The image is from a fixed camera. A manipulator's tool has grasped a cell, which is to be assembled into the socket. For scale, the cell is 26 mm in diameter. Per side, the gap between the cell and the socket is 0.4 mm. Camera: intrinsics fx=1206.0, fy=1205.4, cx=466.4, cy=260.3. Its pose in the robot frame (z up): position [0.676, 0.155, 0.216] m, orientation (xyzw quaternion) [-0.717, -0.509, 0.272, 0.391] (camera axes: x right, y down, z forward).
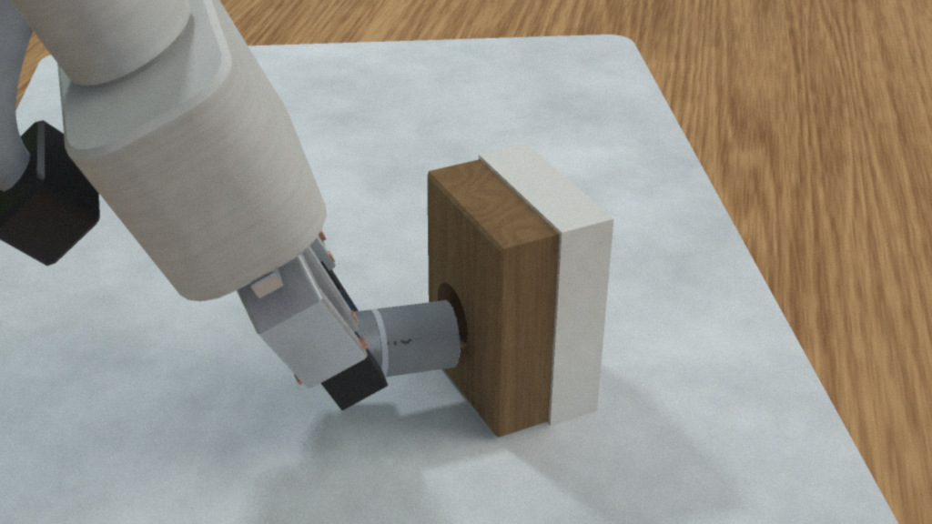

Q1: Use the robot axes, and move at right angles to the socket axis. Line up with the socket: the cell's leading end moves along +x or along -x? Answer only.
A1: -x
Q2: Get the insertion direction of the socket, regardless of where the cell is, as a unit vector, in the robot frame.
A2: [-0.12, 0.99, 0.00]
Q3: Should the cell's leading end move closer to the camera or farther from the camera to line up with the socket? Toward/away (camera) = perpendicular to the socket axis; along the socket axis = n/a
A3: farther
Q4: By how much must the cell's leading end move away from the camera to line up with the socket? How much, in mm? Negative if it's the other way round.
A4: 3.1
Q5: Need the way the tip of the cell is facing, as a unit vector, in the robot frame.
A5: [0.03, 1.00, -0.06]
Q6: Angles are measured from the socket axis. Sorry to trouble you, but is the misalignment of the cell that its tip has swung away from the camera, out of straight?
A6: No
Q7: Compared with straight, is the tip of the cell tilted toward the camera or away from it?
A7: The tip is tilted 5° toward the camera.
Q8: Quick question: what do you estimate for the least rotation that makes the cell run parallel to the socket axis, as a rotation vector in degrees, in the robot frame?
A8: [3, 0, 9]
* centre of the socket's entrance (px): [452, 315]
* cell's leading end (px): [450, 333]
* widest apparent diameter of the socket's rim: 69 px
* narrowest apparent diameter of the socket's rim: 24 px
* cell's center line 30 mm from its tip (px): [374, 343]
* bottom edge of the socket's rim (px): [461, 348]
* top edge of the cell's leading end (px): [445, 300]
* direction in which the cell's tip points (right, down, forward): [0.95, -0.11, 0.29]
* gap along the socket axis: 4.0 mm
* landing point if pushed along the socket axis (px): [459, 331]
